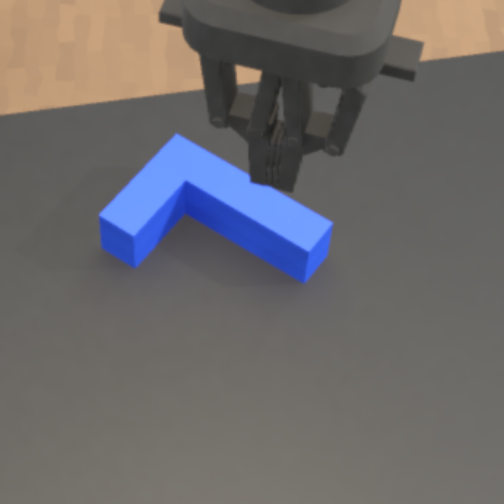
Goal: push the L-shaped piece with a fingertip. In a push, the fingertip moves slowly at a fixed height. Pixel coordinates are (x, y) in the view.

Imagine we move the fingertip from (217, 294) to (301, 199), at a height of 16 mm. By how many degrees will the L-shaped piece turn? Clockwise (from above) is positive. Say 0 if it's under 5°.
-36
